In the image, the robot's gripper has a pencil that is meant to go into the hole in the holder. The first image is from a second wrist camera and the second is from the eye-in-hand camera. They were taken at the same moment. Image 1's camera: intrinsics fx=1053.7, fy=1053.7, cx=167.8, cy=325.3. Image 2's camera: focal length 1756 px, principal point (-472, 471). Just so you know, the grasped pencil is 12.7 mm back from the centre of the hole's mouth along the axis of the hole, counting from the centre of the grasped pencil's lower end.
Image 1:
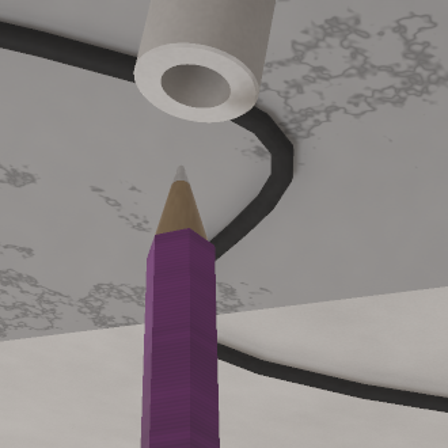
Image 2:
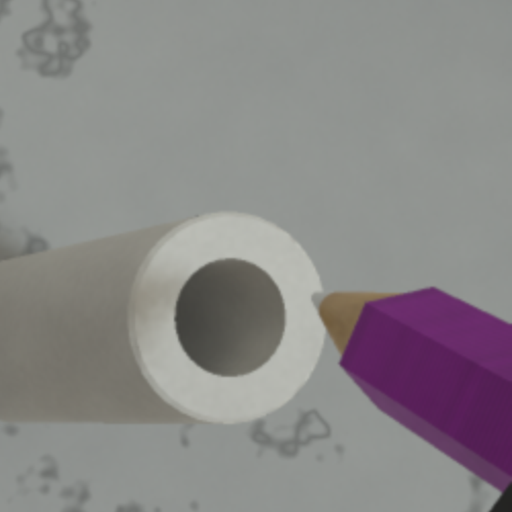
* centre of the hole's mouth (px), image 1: (195, 86)
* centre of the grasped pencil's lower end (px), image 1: (180, 167)
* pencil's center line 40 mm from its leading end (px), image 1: (179, 411)
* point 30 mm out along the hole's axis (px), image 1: (155, 279)
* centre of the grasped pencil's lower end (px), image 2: (316, 297)
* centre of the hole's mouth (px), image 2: (230, 317)
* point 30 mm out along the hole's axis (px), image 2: (470, 290)
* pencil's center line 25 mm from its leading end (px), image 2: (468, 385)
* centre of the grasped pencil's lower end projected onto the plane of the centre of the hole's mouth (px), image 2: (228, 308)
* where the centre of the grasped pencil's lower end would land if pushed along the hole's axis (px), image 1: (197, 90)
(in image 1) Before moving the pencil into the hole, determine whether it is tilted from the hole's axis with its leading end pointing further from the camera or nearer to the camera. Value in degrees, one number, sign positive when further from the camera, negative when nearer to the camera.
18
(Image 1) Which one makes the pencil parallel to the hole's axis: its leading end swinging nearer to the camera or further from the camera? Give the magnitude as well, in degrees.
nearer, 18 degrees
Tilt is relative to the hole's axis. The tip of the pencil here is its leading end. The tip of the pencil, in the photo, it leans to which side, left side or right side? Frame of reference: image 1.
left
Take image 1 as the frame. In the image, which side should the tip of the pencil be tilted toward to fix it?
Right
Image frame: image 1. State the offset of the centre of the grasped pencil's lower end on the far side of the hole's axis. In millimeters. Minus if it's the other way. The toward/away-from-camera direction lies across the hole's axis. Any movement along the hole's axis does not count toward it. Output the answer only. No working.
0.8
